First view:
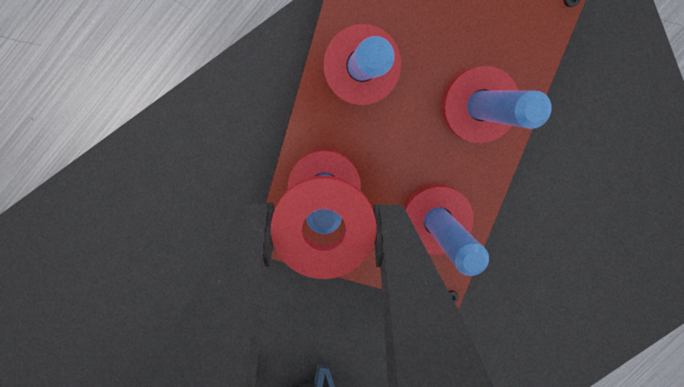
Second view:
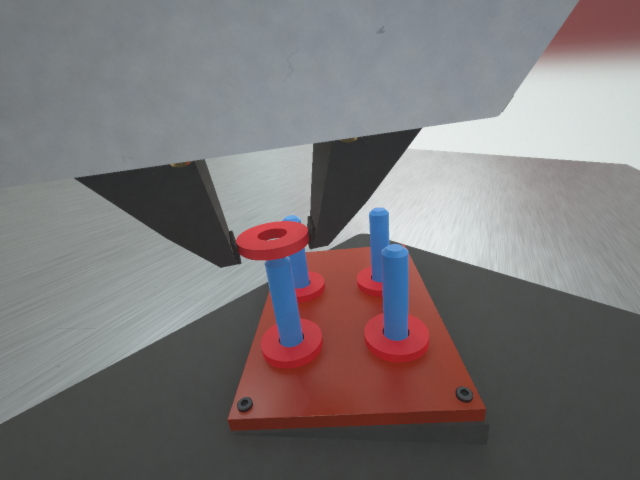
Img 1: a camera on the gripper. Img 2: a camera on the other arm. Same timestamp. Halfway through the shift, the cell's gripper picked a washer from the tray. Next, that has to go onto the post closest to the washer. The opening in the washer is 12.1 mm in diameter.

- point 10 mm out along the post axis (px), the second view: [272, 235]
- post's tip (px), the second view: [276, 257]
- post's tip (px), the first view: [324, 218]

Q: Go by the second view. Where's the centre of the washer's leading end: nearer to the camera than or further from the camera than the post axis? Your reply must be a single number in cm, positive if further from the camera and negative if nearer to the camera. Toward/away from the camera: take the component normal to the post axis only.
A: 0.00
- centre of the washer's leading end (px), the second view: [274, 244]
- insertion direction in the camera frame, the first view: [-0.04, -0.23, 0.97]
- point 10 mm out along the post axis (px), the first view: [323, 229]
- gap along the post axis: 0.60 cm
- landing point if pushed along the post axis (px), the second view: [276, 257]
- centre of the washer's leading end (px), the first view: [323, 225]
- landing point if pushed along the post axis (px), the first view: [324, 218]
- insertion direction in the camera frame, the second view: [0.11, 0.91, 0.40]
